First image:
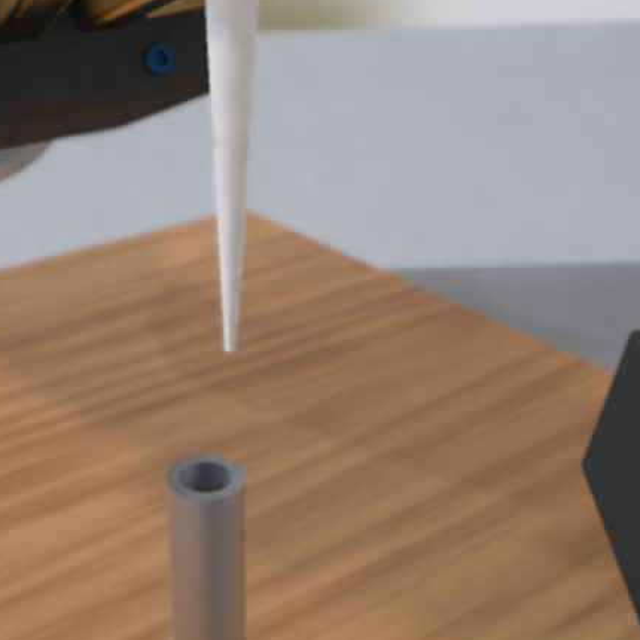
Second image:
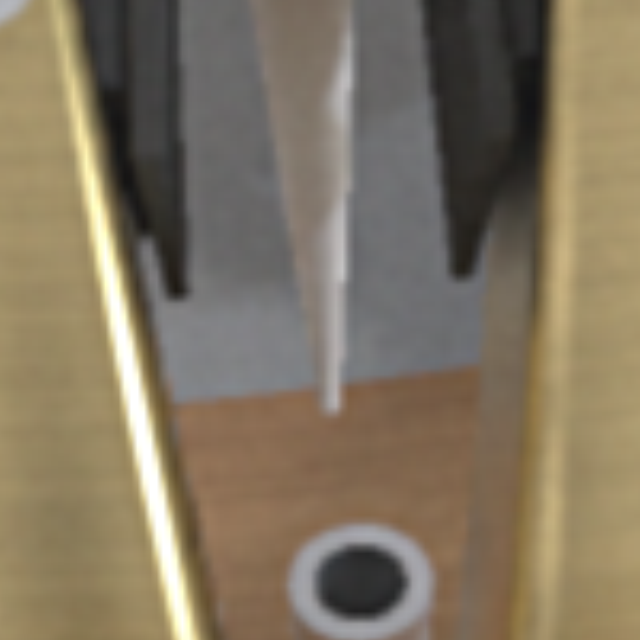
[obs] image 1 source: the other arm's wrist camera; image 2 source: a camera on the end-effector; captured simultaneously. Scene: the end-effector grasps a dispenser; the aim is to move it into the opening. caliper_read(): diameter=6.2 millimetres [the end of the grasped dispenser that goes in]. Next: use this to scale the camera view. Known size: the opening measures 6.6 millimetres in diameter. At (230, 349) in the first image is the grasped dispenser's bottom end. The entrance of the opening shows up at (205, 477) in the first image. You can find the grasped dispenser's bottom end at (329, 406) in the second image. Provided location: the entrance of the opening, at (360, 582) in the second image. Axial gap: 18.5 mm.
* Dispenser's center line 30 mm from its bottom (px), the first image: (231, 88)
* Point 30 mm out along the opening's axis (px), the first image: (201, 249)
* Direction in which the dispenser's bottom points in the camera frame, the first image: [0.02, 0.93, 0.38]
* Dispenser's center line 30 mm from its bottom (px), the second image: (309, 100)
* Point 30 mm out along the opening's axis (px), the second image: (357, 345)
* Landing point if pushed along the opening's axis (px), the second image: (333, 544)
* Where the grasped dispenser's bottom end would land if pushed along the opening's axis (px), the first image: (231, 486)

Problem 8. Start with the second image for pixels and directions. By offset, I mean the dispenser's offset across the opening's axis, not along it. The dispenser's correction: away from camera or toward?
Toward the camera.

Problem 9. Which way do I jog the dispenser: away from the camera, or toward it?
toward
